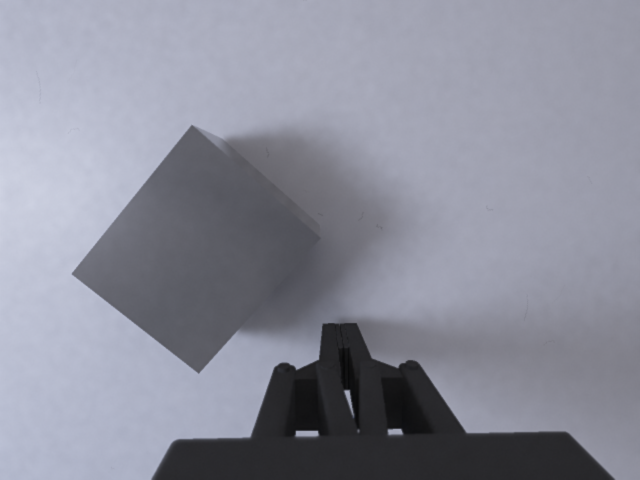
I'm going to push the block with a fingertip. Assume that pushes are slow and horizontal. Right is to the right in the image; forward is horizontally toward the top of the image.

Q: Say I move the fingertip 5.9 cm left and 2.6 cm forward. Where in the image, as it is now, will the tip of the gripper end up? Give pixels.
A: (213, 291)

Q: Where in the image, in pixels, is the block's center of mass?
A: (211, 246)

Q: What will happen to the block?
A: It slides, and turns clockwise by about 35° (seen from above).
